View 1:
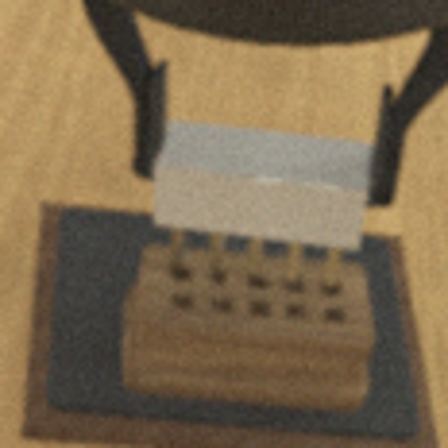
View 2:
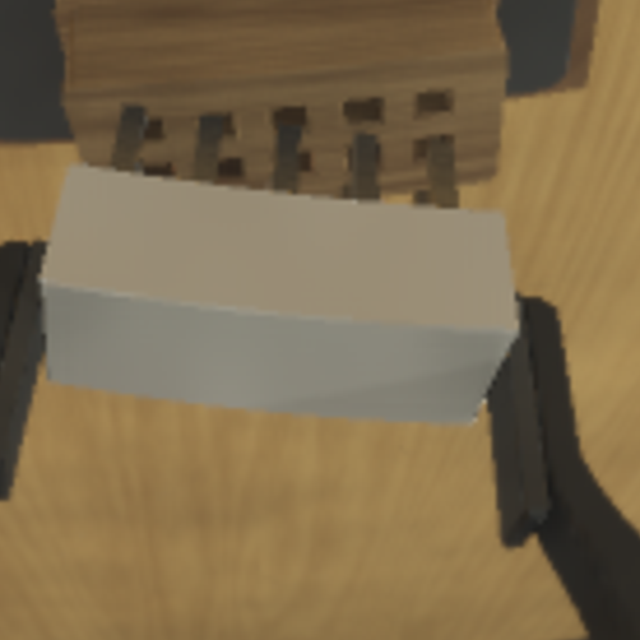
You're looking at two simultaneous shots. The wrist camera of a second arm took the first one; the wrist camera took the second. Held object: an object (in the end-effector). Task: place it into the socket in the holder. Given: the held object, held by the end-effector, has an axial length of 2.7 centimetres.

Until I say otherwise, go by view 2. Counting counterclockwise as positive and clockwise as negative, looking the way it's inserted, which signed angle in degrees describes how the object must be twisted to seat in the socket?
11°
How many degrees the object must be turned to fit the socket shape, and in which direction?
11° counterclockwise
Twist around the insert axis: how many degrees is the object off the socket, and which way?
11°, clockwise
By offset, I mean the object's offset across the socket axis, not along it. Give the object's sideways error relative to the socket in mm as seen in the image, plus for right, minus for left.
-1.1 mm
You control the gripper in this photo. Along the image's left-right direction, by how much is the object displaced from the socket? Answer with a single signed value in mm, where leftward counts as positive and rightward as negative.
+1.1 mm
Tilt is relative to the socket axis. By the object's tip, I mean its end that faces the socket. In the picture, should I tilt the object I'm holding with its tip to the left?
Yes
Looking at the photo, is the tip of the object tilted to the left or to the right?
To the right.
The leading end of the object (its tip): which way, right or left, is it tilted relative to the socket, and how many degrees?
Right, 6°
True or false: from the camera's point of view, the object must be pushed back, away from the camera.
True
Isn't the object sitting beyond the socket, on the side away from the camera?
No
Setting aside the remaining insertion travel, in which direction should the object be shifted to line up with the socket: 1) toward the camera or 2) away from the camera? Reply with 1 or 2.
2
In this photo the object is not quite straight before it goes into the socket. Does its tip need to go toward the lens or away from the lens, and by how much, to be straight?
Toward the lens, 5°
